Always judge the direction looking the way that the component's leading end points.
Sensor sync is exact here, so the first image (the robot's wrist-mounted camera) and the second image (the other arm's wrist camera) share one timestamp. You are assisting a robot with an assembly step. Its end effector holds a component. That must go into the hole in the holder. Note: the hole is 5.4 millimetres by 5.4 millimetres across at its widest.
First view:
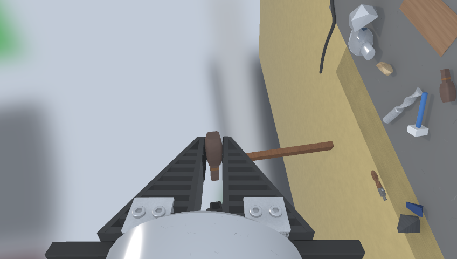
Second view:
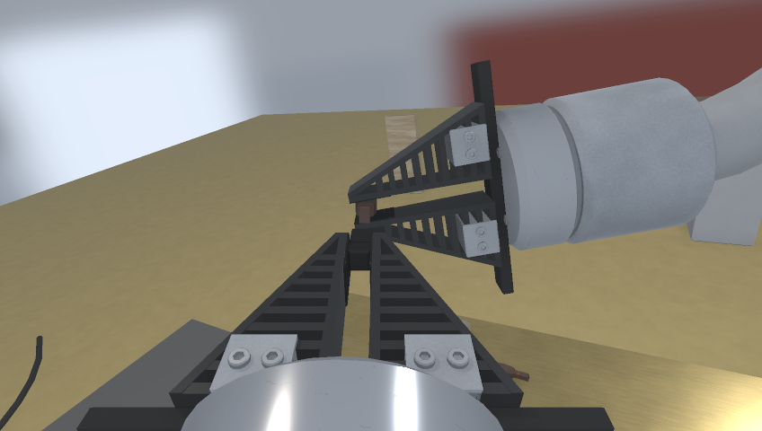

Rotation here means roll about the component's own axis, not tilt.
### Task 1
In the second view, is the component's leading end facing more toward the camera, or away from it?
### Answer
toward
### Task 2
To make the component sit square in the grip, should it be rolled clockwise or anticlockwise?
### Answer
clockwise
